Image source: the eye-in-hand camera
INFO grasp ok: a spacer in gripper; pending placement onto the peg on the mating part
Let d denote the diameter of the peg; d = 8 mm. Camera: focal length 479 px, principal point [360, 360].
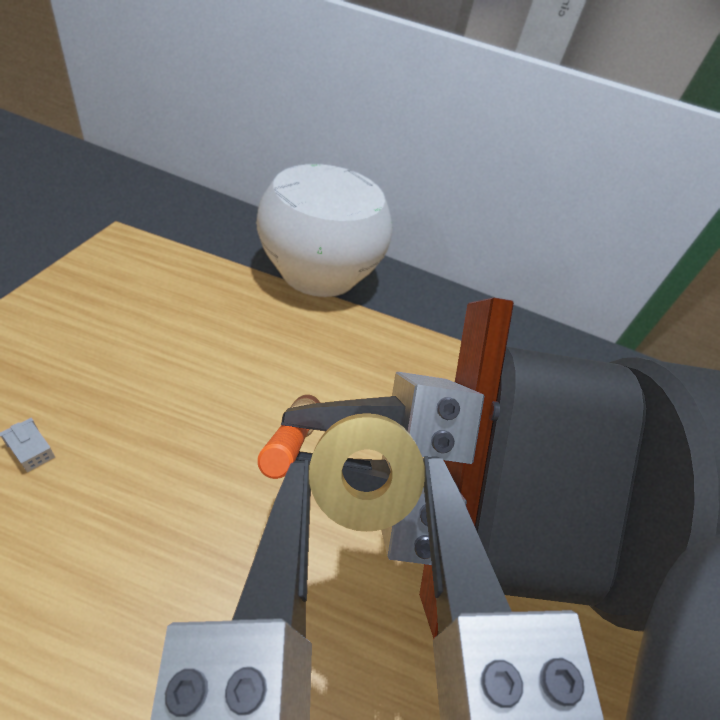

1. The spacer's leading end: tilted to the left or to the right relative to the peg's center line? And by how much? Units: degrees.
0 degrees
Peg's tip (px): [274, 462]
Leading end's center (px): [366, 467]
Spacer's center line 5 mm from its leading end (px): [366, 474]
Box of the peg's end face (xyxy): [260, 447, 289, 476]
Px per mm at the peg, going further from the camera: 4.4
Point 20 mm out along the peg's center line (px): [256, 491]
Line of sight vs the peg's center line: 18 degrees
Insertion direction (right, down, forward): [-0.01, -0.05, 1.00]
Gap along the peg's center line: 2 mm
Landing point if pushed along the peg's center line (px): [366, 465]
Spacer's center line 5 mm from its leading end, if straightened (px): [367, 474]
